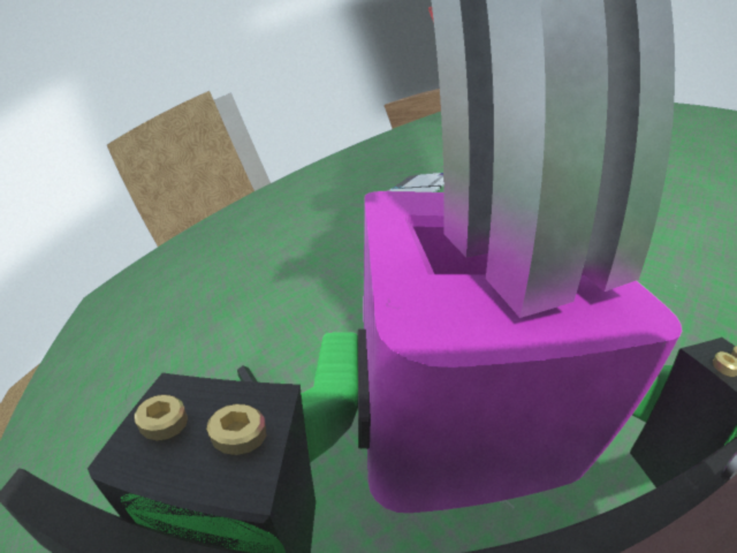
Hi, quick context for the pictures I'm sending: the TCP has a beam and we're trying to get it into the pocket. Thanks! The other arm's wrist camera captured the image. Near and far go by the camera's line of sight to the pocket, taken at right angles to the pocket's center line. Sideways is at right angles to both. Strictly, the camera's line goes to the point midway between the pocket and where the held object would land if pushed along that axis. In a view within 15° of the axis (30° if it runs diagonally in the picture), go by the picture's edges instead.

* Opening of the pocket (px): x=485, y=239
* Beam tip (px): x=540, y=254
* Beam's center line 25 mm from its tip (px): x=553, y=53
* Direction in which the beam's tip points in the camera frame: [0.11, 0.85, 0.52]
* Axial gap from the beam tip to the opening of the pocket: 0.003 m
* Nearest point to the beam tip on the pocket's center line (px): x=488, y=222
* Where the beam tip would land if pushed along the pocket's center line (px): x=535, y=274
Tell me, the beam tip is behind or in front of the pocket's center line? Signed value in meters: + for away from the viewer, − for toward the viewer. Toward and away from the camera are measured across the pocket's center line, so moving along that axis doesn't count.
-0.009
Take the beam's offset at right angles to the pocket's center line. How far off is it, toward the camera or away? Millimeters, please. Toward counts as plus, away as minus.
+9 mm
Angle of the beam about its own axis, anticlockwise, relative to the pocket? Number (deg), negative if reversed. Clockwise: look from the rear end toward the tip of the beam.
9.2
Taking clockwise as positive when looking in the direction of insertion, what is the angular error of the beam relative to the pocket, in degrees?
-9.2°
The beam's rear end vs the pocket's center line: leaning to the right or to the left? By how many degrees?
Left, 3.7°
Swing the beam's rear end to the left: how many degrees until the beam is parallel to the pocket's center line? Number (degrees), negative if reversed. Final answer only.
-3.7
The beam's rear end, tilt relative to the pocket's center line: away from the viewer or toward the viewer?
Toward
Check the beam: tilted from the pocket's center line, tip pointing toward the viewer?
No
